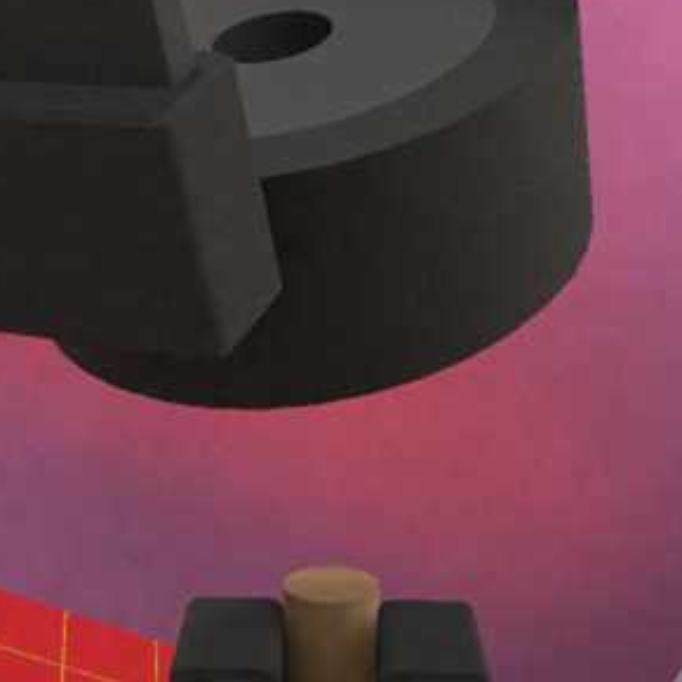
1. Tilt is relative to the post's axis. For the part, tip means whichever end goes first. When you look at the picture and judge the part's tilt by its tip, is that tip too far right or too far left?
The tip is too far right.

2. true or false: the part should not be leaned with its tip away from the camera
true

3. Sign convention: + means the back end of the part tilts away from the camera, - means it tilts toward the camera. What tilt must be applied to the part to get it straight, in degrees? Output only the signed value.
+20.1

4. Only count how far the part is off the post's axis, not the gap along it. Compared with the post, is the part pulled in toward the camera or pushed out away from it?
Pulled in

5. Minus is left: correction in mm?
1.8 mm

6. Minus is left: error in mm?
-1.8 mm

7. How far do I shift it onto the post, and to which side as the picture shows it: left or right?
1.8 mm to the right
